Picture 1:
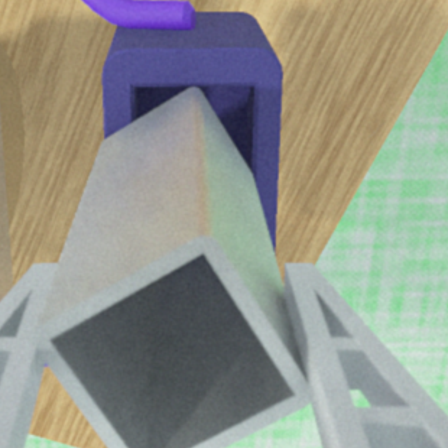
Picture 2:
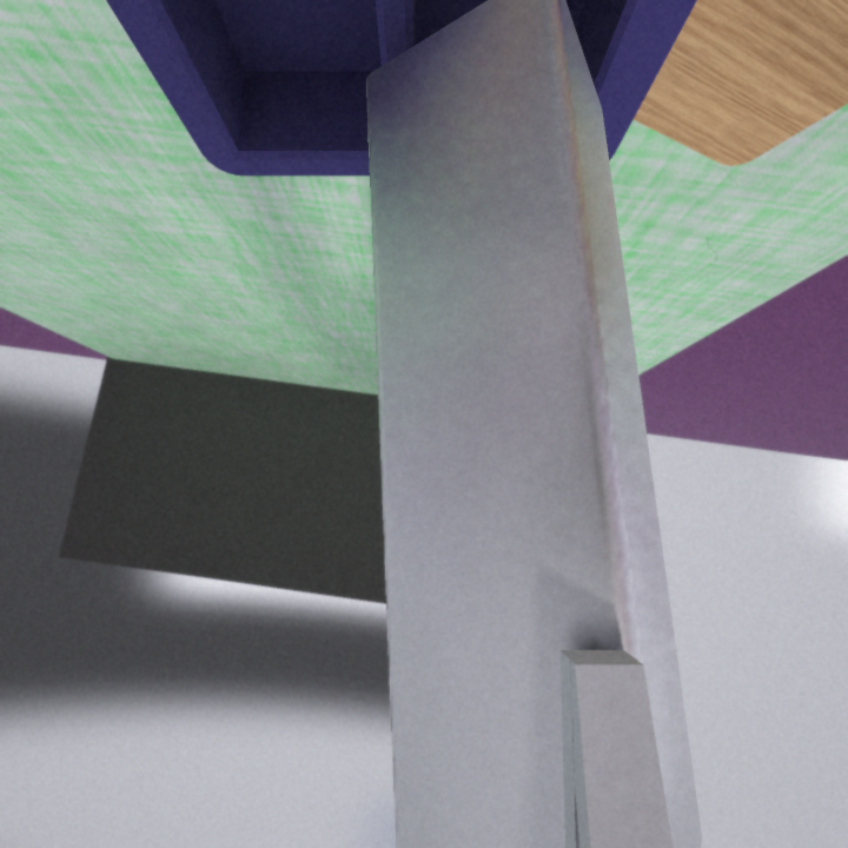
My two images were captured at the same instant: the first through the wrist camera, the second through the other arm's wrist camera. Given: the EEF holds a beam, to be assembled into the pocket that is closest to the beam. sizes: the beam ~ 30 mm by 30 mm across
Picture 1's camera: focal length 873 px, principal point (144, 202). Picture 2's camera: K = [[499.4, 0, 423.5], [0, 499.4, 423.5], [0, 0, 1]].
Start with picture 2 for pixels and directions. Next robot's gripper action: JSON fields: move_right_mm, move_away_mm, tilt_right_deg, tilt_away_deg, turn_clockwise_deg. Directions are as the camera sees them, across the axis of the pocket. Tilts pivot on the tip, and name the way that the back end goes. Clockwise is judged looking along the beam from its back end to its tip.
{"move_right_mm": 2.3, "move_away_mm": 5.0, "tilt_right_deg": -3, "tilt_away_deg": 0, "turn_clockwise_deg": 31}
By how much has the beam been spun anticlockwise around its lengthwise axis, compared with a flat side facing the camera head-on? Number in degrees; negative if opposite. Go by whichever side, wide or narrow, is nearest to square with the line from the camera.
19.9
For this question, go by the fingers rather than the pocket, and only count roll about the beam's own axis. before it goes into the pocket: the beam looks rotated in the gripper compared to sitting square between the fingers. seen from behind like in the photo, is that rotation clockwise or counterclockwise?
counterclockwise
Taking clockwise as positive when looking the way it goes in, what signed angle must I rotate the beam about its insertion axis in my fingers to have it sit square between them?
31.4°
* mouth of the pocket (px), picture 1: (194, 144)
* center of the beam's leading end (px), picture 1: (176, 162)
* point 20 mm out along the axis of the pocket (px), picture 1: (196, 169)
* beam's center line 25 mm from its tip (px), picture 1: (176, 191)
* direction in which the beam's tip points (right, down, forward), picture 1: [0.04, -0.31, 0.95]
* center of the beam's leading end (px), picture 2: (490, 99)
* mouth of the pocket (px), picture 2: (503, 93)
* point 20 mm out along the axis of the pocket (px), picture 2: (506, 197)
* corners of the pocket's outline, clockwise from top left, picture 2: (412, 4), (628, 4), (567, 155), (415, 155)
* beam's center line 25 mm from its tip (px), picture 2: (502, 239)
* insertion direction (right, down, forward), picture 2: [0.00, -0.99, 0.17]
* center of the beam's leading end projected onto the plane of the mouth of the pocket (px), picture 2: (489, 70)
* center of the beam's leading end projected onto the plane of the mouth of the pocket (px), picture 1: (176, 156)
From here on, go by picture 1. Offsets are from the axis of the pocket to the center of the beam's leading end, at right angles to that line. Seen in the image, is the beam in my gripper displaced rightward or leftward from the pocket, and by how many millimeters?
Leftward, 4.7 mm
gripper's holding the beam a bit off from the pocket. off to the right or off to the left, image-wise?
to the left
